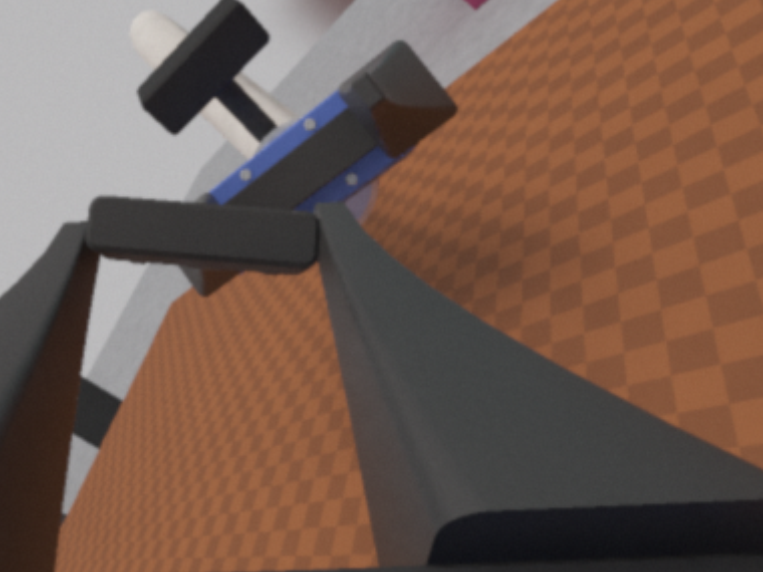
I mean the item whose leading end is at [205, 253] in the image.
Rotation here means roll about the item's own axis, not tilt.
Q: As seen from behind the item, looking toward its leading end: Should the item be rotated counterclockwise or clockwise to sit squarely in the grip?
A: counterclockwise

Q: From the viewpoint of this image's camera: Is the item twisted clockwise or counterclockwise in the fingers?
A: clockwise

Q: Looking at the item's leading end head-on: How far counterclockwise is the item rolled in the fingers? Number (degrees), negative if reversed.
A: 8.6

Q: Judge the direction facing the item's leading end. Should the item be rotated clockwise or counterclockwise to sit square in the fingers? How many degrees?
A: clockwise, 8.6°
